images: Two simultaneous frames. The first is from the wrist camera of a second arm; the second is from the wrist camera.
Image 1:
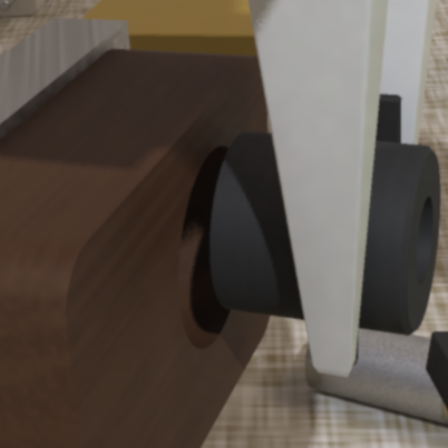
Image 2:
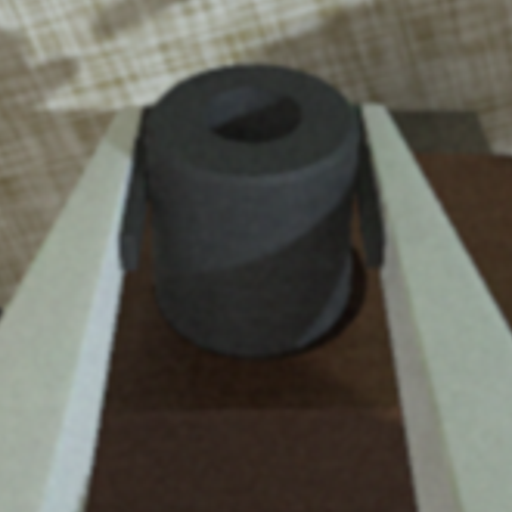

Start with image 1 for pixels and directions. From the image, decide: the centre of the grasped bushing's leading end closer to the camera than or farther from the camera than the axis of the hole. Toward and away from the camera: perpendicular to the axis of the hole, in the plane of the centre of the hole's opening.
Closer
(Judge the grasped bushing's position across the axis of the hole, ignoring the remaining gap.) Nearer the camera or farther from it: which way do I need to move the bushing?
Farther from it.
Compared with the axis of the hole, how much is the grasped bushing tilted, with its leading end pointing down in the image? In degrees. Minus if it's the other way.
0
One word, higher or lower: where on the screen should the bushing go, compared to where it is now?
lower
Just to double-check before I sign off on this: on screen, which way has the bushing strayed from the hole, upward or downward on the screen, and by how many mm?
Upward, 3.7 mm
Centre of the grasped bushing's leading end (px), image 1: (239, 220)
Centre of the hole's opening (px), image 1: (214, 247)
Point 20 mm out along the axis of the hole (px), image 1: (376, 267)
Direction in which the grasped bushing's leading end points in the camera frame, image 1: [-0.89, -0.08, 0.44]
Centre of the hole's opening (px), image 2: (260, 275)
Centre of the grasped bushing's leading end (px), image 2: (252, 277)
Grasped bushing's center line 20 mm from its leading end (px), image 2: (252, 131)
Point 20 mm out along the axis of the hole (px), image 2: (261, 135)
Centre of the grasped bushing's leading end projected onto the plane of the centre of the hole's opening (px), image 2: (252, 298)
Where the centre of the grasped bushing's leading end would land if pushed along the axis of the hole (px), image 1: (215, 217)
